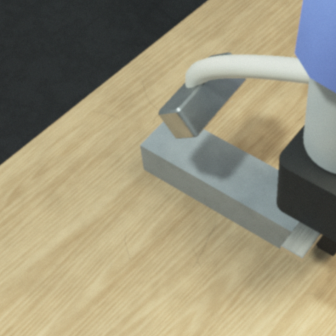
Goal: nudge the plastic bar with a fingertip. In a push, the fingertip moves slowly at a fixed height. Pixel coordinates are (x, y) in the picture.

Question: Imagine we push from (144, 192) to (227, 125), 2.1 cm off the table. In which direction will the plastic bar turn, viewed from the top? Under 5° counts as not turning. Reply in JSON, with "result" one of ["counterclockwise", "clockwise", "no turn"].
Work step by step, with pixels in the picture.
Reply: In the picture, it goes mostly right.
The center of mass is at (230, 181). Projected to the push's height, it's at (230, 176).
The push's line passes above the center of mass.
Pushing right, above the center of mass, turns it clockwise.
Answer: {"result": "clockwise"}
